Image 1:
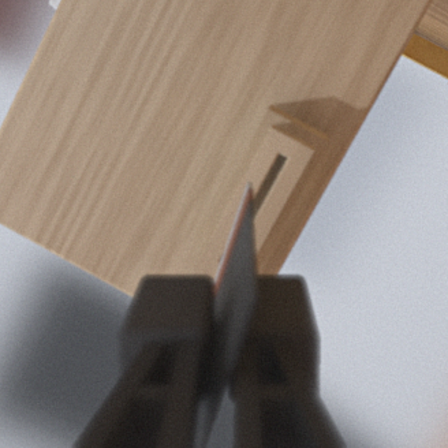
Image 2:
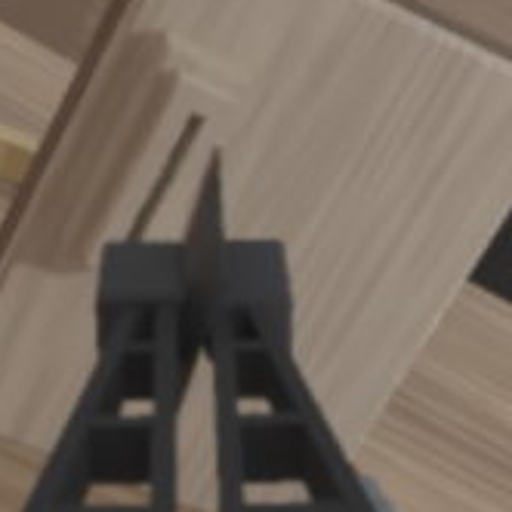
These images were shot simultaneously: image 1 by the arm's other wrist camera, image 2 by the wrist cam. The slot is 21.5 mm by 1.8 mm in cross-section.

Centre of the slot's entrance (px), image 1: (253, 210)
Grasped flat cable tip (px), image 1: (228, 245)
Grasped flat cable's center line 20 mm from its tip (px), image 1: (225, 299)
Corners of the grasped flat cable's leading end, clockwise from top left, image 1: (247, 182), (252, 183), (210, 306), (205, 305)
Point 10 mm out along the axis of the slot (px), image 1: (248, 226)
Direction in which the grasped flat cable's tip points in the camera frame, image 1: [0.00, -0.13, 0.99]
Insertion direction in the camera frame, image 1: [0.09, -0.11, 0.99]
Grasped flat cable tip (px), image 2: (190, 211)
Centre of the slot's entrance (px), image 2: (159, 187)
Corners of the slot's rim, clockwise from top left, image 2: (191, 113), (204, 118), (129, 258), (117, 253)
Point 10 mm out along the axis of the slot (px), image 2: (166, 217)
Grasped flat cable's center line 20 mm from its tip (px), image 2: (191, 278)
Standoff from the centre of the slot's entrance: 13.4 mm
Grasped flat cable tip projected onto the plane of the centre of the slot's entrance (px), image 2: (180, 171)
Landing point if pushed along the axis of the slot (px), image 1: (237, 221)

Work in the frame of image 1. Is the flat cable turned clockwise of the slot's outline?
No.

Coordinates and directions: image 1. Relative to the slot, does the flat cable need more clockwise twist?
Yes.

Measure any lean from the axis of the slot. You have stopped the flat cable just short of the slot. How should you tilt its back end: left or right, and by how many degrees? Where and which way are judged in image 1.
Left, 5°

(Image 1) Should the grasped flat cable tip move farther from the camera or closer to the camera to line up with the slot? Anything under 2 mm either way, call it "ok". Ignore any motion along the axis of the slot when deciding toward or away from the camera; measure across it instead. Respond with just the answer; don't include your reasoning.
Closer

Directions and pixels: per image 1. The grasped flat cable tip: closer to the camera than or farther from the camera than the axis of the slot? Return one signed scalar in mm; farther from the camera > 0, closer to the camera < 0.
2.8

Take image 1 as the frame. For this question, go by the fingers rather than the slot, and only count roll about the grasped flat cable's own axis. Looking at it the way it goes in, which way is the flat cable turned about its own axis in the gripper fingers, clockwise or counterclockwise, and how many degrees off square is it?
18° clockwise

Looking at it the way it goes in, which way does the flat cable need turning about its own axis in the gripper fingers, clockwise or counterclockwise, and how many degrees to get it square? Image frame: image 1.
18° counterclockwise

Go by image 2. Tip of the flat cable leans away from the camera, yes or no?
Yes

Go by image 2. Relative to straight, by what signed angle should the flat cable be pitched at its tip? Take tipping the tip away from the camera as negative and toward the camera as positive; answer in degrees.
+2°
